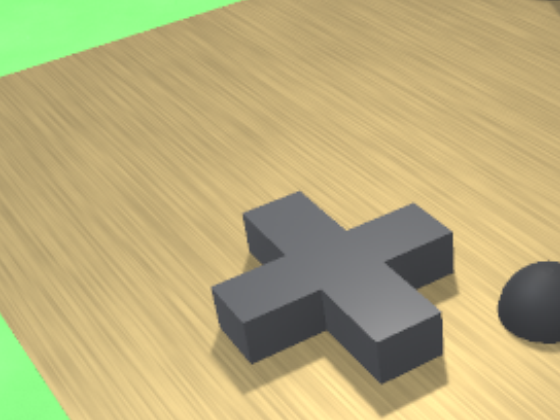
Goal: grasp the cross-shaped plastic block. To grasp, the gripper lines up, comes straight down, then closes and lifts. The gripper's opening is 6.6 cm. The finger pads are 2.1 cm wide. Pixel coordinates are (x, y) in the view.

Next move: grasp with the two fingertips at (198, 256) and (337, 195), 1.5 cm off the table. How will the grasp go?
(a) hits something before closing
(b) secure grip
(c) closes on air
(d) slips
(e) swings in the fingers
b
